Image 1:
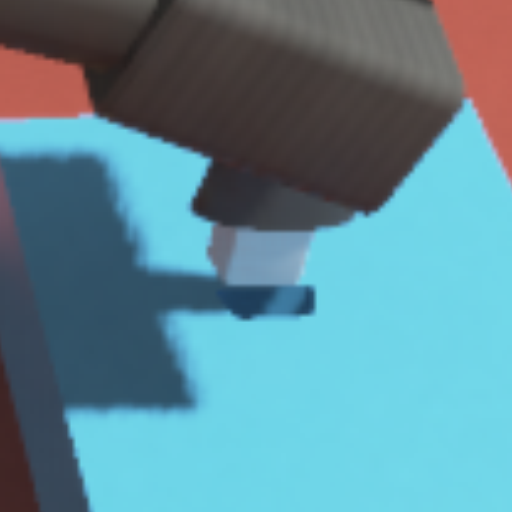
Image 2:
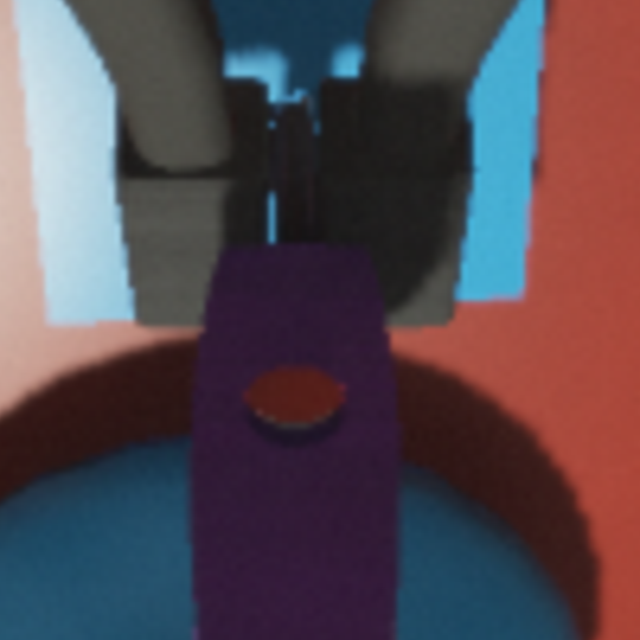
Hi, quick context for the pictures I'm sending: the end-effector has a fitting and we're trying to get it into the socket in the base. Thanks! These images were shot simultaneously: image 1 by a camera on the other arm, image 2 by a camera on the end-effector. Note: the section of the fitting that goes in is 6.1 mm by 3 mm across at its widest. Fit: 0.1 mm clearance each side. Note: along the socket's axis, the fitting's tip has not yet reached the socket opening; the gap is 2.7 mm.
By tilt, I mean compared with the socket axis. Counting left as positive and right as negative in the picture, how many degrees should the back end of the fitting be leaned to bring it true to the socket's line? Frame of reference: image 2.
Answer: -6°
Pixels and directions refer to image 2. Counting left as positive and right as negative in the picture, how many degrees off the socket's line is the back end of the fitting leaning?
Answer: 6°
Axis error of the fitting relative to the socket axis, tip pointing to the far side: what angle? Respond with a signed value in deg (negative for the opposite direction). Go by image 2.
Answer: -4
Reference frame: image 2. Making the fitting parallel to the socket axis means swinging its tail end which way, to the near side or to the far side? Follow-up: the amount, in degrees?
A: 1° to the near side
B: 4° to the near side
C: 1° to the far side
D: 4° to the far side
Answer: B
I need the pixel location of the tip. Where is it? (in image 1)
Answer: (256, 270)
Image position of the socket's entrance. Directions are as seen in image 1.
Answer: (269, 302)
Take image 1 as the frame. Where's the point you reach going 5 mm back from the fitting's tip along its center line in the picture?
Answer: (273, 209)
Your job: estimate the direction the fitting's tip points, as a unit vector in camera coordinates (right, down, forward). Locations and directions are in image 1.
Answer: [-0.09, 0.73, 0.68]
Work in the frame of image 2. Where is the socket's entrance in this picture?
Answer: (291, 126)
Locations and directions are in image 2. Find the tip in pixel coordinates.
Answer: (293, 126)
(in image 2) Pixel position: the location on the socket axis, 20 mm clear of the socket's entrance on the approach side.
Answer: (313, 230)
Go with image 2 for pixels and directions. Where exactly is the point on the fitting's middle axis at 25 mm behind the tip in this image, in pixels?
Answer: (294, 288)
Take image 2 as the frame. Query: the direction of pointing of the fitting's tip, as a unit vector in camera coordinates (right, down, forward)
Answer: [0.01, -0.66, 0.75]
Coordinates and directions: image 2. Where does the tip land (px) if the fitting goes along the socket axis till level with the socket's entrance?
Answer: (290, 114)
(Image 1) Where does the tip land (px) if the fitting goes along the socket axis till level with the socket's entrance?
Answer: (252, 304)
